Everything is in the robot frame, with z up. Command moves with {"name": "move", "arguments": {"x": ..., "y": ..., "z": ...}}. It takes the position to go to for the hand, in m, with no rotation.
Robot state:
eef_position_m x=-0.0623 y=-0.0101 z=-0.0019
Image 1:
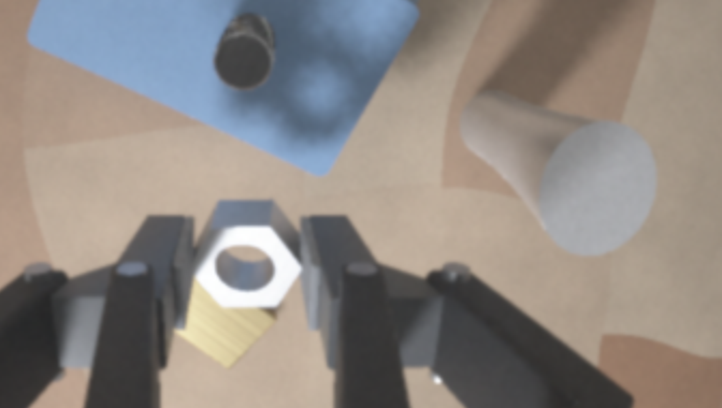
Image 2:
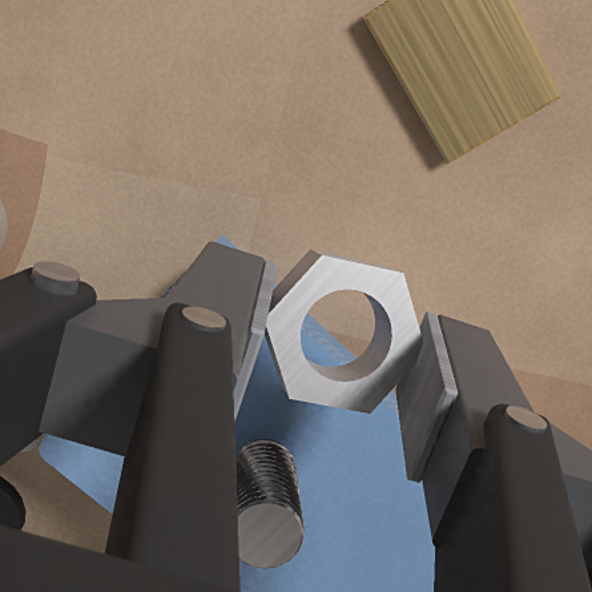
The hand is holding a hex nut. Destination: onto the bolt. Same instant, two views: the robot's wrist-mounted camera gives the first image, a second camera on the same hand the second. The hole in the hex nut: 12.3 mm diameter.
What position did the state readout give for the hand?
x=-0.0623 y=-0.0101 z=-0.0019
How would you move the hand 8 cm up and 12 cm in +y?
{"name": "move", "arguments": {"x": -0.0623, "y": 0.1099, "z": 0.0781}}
